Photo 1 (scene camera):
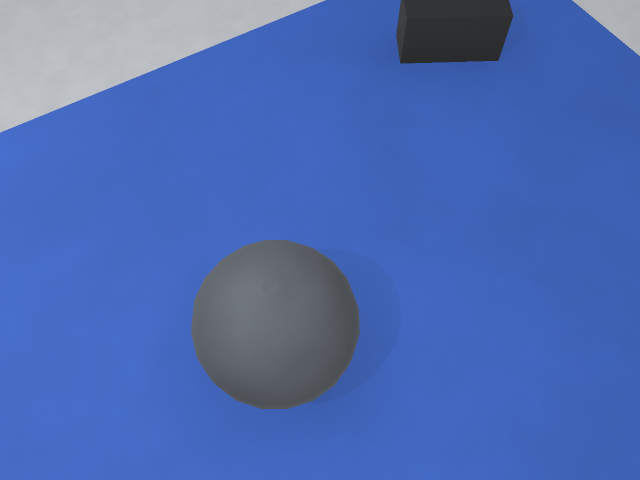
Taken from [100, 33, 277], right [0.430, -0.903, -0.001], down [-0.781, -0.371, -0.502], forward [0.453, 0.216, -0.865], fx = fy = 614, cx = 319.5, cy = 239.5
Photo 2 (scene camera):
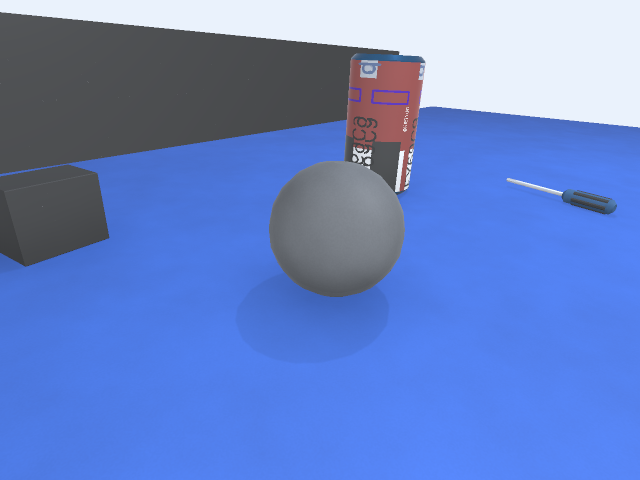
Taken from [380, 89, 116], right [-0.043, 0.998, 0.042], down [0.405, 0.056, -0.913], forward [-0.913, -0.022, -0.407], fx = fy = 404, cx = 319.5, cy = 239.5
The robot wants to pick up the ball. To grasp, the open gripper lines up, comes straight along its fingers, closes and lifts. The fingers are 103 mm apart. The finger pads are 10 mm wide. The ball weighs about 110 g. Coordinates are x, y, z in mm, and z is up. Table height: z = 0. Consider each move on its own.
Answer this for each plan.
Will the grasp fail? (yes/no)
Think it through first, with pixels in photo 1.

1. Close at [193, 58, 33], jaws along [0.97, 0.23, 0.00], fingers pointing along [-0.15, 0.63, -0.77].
Open fingertips: [335, 463] and [379, 234]
Their height above the table: 33 mm
Way in: clear.
The fingers overlap it by 4 mm from their tips.
They only catch its edge, so the first finger pushes it aside.
Answer: yes

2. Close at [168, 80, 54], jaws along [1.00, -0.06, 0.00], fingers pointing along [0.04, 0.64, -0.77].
Open fingertips: [208, 474] and [346, 246]
Their height above the table: 54 mm
Way in: clear.
The fingers overlap it by 13 mm from their tips.
They meet a corner or a slope.
That's too steep for friction to hold.
Answer: yes
